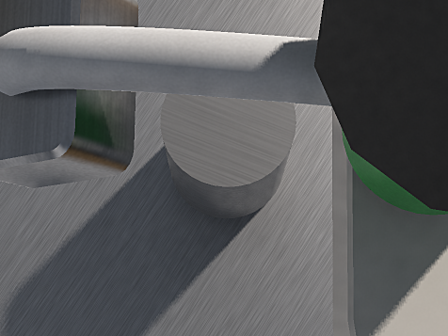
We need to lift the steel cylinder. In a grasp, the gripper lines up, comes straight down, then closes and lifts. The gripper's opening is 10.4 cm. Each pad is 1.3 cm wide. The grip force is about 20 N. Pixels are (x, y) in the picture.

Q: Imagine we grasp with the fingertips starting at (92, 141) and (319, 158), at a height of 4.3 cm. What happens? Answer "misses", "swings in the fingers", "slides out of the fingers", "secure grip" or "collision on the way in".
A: secure grip
